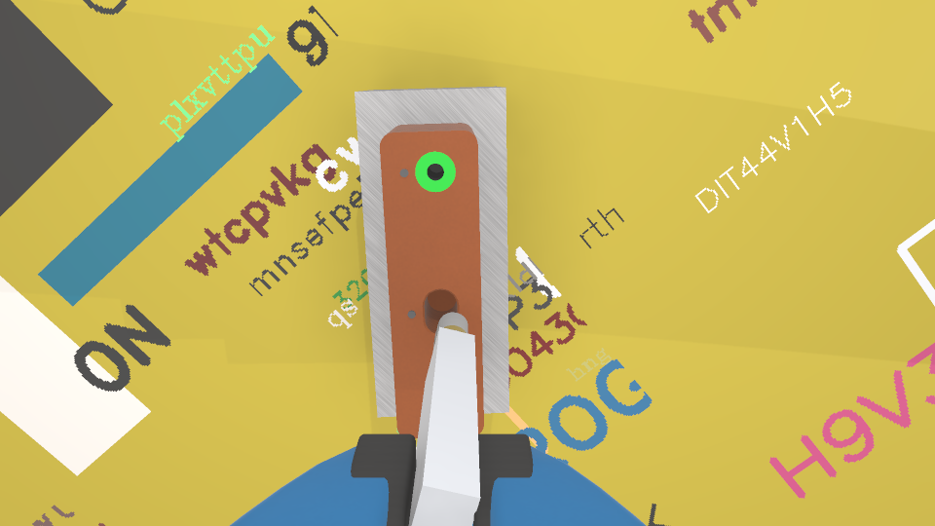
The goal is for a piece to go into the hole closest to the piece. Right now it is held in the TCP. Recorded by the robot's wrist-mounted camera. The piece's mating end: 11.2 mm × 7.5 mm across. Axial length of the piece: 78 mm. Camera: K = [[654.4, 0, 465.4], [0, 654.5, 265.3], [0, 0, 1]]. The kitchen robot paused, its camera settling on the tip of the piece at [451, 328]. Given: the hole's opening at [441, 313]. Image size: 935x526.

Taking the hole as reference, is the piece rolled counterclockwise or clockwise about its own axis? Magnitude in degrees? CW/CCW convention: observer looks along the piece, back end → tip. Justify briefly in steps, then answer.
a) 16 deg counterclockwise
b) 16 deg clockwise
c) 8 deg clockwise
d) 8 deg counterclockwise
Across its tip, its midline runs from [440, 326] to [461, 331]
Matched to the hole, that would run from [440, 329] to [462, 328]
So it's rolled about 16° clockwise
Answer: b
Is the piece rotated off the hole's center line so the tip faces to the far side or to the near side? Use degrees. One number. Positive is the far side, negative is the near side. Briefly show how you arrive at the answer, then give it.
If it were straight, the piece would be seen about 21° from end-on
It's seen about 21° from end-on
Its back end leans 21 - 21 = 0°
Answer: 0
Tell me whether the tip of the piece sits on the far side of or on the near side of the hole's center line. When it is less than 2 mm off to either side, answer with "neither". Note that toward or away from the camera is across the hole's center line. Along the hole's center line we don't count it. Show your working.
Tip at [451, 328], hole at [441, 313]
Gap along the axis ≈ 1.6 mm
Pushed straight in, it lands at [451, 326]
Its miss has a component of 13.2 px to the far side
Scale that way ≈ 3.7 px/mm
Offset = 13.2 / 3.7 = 3.6 mm
Answer: far side
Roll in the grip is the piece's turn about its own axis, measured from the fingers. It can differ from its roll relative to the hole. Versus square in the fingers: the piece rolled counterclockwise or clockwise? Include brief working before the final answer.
Across its tip, its midline runs from [440, 326] to [461, 331]
Square in the fingers, that would run from [440, 328] to [462, 328]
So it's rolled about 14° clockwise
Answer: clockwise
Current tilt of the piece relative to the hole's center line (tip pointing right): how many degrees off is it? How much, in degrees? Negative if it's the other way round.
1
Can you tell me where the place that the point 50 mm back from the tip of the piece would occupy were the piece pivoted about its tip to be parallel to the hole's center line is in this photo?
[451, 430]
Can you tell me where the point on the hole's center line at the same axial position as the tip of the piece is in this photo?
[440, 315]
